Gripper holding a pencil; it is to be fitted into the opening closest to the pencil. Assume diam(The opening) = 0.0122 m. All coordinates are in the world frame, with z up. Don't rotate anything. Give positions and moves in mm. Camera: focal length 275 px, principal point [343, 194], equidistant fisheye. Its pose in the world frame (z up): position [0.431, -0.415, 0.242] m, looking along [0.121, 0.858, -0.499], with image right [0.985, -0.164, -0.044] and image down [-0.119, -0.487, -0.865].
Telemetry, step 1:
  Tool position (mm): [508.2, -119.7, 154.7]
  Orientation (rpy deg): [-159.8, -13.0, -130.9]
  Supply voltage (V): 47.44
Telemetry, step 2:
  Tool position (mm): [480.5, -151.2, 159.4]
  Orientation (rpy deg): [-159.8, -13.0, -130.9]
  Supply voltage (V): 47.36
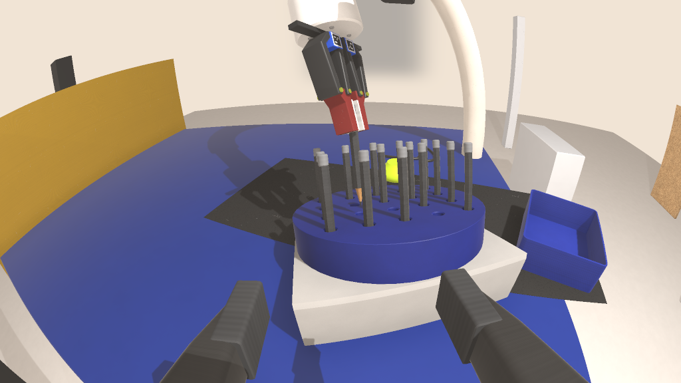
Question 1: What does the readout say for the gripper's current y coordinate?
-151.2 mm
